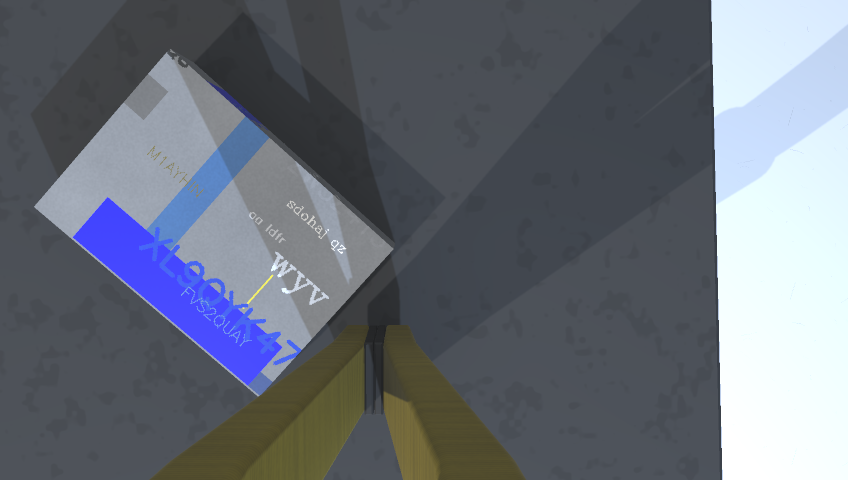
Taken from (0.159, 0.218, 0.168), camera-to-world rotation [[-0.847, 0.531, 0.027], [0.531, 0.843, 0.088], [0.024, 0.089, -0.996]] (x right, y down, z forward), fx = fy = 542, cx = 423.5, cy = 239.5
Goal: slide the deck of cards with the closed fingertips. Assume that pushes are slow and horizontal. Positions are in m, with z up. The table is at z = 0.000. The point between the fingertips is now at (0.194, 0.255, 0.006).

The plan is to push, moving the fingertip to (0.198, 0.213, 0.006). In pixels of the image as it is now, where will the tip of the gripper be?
(289, 246)

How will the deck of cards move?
It slides, and turns counterclockwise by about 10° (seen from above).
